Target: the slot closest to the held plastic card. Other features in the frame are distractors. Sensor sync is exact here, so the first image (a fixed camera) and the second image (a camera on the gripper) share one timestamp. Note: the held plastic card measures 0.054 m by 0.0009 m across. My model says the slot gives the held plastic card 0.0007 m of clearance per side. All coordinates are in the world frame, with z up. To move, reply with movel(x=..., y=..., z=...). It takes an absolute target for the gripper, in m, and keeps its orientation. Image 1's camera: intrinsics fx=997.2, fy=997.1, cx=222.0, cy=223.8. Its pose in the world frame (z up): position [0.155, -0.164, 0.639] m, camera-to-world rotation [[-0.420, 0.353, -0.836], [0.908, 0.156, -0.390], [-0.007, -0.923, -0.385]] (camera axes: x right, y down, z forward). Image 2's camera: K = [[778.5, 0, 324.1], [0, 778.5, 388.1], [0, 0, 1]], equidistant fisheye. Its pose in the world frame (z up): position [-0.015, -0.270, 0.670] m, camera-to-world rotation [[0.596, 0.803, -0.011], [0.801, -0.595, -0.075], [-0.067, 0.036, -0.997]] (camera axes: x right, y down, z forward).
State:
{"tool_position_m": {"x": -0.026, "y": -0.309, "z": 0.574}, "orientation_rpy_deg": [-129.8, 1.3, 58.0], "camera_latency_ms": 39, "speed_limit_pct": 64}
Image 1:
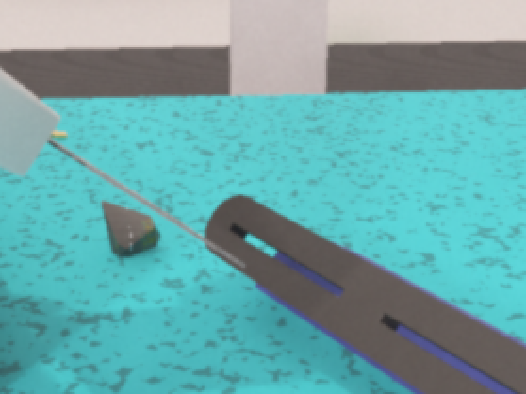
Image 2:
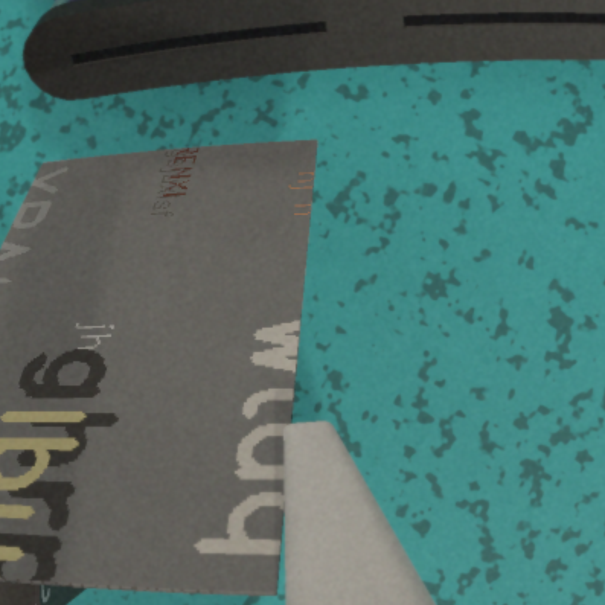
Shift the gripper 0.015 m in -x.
movel(x=-0.041, y=-0.309, z=0.574)
